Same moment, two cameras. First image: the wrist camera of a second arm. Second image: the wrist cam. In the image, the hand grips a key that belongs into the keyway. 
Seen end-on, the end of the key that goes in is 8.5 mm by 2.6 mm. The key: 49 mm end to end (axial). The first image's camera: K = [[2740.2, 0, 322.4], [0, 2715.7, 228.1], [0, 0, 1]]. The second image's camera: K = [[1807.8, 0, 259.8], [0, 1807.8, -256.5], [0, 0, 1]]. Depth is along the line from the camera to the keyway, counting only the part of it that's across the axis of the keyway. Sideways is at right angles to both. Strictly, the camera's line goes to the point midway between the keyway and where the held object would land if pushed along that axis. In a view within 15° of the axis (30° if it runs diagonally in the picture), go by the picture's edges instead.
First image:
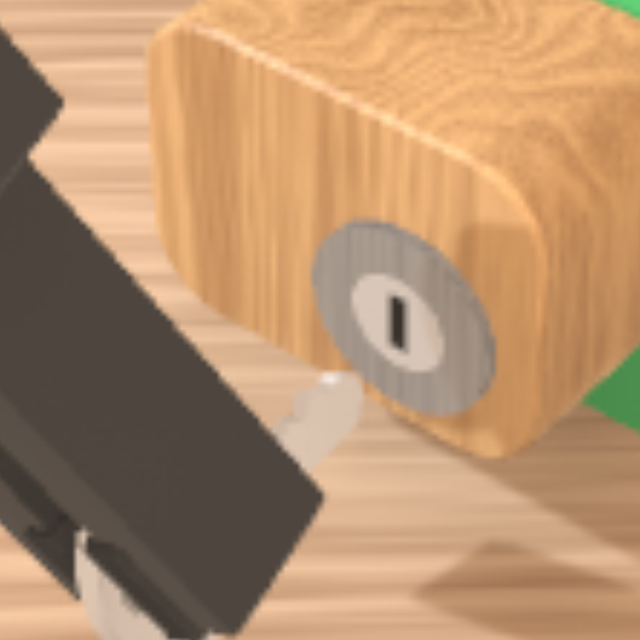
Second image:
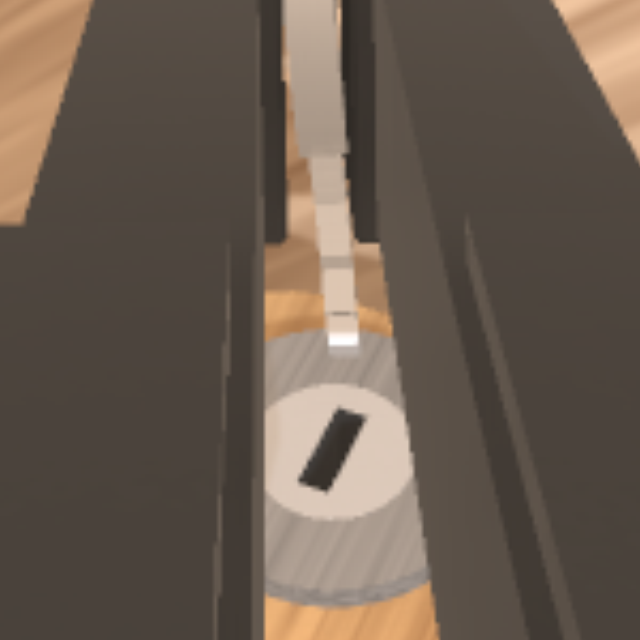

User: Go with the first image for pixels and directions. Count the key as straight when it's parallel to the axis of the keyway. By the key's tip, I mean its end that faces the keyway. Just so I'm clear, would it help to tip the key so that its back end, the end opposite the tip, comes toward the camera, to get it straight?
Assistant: No
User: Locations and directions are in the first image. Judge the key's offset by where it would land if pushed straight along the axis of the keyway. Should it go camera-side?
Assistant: Yes.
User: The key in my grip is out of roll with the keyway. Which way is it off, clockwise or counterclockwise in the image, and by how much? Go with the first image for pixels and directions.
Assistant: Counterclockwise, by 26°.
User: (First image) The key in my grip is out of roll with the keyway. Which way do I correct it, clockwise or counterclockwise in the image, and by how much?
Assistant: Clockwise, by 26°.
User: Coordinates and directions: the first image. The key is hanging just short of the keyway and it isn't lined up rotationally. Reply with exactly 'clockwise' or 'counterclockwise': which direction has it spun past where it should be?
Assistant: counterclockwise
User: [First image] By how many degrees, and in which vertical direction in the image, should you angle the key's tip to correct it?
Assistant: 2° down
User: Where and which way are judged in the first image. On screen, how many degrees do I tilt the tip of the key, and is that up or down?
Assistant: 2°, down
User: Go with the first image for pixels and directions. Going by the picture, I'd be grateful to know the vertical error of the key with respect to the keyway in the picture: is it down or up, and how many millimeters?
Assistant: Down, 2 mm
